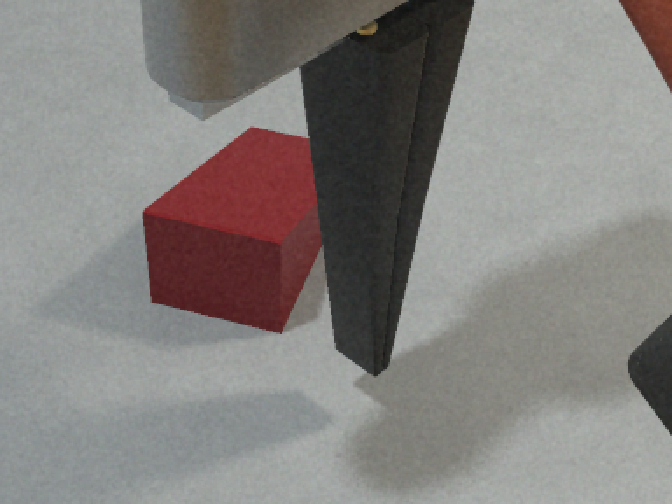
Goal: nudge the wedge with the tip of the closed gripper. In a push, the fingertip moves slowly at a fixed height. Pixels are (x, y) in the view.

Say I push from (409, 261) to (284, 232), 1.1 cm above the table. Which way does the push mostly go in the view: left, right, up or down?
left

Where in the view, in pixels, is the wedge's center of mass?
(250, 220)

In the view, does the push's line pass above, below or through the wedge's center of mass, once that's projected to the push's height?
Through it

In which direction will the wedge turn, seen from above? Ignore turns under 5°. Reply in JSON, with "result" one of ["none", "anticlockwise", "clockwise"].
{"result": "none"}
